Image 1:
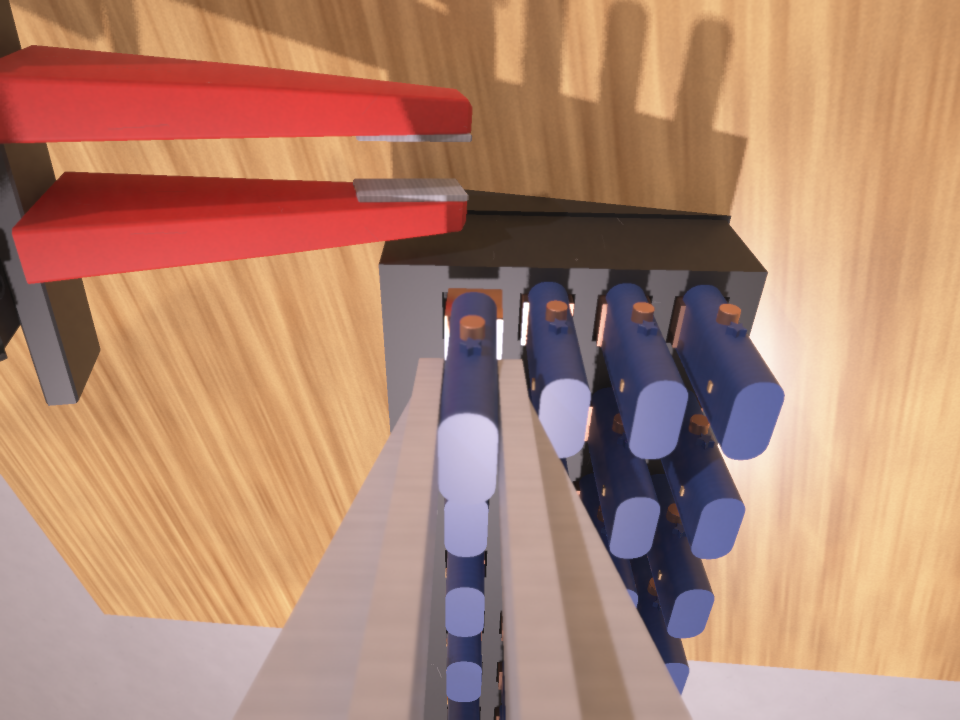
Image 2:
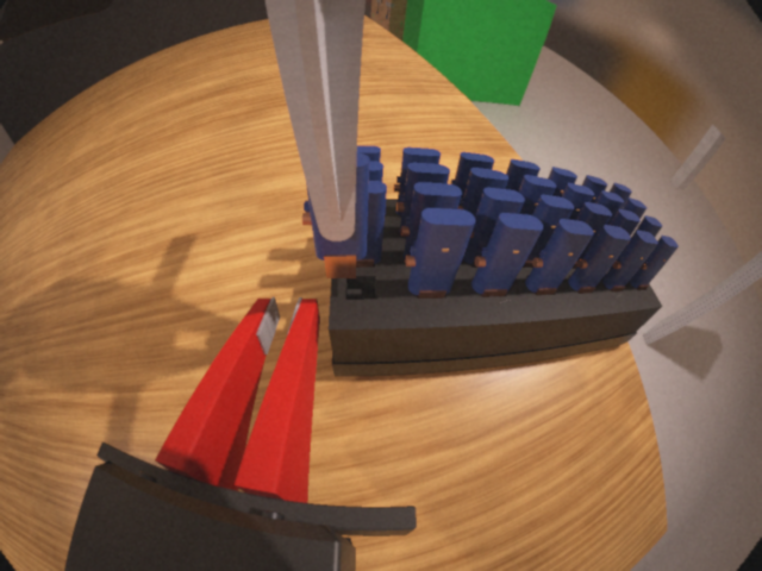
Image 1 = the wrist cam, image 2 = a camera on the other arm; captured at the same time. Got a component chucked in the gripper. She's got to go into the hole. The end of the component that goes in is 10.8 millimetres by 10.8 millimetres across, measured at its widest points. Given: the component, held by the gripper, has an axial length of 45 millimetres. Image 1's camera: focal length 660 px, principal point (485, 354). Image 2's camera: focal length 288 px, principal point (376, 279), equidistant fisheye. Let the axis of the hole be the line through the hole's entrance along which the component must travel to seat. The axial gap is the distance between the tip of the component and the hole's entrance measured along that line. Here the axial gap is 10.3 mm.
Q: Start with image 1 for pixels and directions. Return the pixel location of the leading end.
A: (475, 310)

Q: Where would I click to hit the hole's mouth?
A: (469, 316)

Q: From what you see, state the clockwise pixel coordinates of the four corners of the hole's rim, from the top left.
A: (442, 291), (498, 292), (496, 340), (442, 339)

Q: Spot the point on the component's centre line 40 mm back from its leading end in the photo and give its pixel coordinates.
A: (468, 438)

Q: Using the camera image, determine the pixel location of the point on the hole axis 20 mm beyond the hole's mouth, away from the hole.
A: (468, 367)

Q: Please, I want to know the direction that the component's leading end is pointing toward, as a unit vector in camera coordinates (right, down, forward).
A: [0.01, -0.55, 0.83]

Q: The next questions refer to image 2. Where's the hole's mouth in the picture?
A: (361, 287)

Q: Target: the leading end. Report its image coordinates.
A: (341, 268)

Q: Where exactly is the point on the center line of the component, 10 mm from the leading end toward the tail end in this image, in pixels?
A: (340, 249)

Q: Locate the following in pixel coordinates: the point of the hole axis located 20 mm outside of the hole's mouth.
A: (361, 251)

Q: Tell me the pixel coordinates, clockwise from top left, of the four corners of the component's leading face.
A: (329, 258), (355, 258), (355, 278), (327, 278)

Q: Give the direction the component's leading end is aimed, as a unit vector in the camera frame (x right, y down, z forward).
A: [-0.05, 0.63, 0.77]

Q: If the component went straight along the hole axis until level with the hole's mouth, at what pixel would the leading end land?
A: (343, 285)

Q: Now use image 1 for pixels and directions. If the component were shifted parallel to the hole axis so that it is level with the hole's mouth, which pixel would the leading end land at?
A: (475, 287)

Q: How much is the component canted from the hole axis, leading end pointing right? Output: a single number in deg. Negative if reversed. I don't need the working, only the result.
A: 1

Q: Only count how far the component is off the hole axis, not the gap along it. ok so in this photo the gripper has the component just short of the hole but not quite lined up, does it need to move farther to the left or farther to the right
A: farther to the left

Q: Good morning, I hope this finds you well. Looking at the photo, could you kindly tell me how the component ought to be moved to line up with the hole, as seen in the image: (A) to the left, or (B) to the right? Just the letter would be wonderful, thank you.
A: A

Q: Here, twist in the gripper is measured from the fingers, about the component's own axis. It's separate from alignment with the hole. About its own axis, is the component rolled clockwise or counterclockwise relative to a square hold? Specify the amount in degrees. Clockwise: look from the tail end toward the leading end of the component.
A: 0°

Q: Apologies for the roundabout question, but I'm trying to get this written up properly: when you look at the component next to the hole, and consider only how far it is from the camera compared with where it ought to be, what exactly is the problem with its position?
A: It's too close to the camera

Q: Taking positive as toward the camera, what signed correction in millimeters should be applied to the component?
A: -7.4 mm

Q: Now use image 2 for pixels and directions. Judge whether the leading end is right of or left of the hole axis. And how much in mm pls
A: left, 7.4 mm

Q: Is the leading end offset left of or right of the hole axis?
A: left
